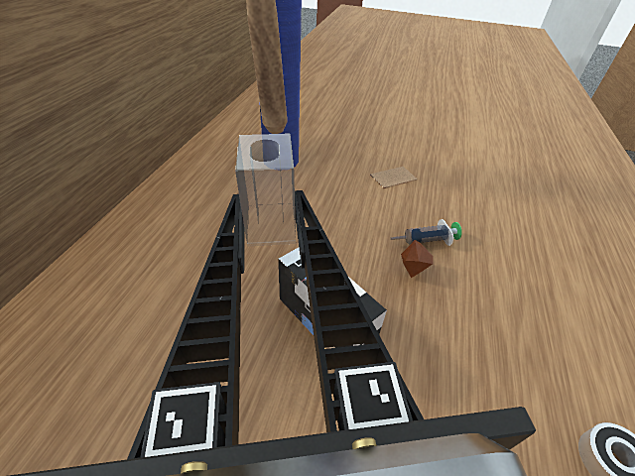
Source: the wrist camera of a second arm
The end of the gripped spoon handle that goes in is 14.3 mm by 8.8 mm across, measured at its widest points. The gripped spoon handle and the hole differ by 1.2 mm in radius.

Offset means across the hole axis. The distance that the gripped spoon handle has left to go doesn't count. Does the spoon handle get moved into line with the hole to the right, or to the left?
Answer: left

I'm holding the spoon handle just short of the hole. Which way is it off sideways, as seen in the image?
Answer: Right.

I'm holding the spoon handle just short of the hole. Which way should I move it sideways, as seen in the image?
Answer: Left.

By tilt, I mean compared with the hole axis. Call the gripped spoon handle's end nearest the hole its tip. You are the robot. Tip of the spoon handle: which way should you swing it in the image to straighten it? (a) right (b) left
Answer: b

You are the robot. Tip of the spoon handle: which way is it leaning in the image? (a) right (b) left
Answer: a

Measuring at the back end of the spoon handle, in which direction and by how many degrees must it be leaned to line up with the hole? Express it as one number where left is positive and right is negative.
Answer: -3°
